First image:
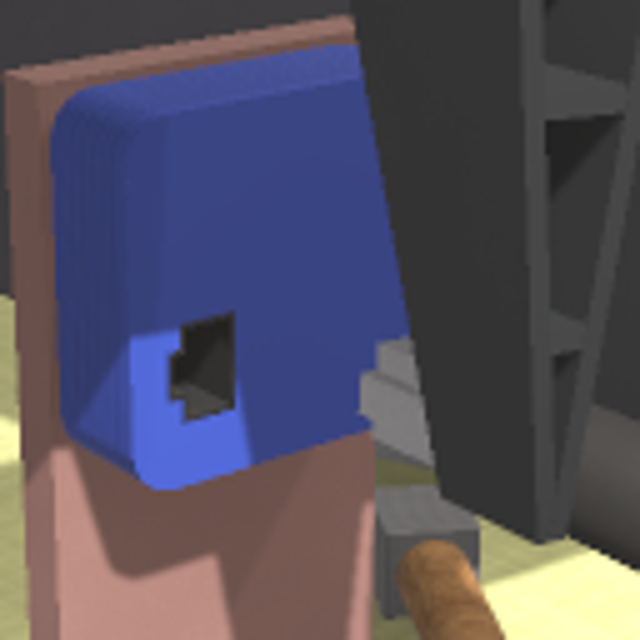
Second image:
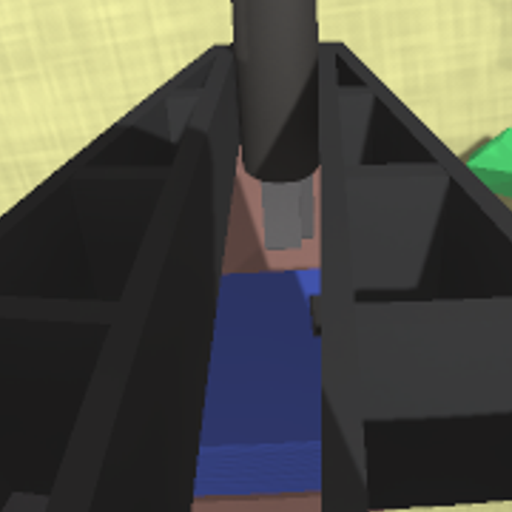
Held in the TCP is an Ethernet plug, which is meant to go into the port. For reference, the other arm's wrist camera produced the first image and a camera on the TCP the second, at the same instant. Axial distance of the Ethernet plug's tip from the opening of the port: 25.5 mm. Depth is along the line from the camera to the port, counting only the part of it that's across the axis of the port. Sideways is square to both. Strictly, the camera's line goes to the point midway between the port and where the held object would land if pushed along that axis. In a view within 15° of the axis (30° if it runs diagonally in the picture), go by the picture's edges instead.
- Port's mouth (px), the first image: [208, 367]
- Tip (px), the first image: [394, 384]
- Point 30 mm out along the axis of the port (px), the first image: [360, 443]
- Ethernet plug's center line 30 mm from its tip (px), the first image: [575, 467]
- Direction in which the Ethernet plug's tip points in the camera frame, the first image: [-0.60, -0.28, 0.75]
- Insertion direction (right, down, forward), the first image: [-0.60, -0.28, 0.75]
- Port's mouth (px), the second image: [330, 313]
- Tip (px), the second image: [284, 231]
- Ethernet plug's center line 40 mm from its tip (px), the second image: [275, 29]
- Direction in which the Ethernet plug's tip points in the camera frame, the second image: [0.02, 0.89, 0.46]
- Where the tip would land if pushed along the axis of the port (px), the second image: [289, 328]
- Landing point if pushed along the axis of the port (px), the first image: [264, 325]

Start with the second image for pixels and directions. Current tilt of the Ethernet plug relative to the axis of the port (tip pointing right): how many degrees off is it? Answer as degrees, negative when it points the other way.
0

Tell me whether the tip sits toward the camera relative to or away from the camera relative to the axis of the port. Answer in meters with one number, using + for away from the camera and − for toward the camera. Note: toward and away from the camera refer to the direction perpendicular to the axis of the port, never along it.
-0.0041

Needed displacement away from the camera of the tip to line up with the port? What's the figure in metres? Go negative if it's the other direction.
+0.0041

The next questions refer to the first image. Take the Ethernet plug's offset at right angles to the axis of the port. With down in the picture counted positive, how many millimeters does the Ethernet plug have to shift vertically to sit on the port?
7.8 mm
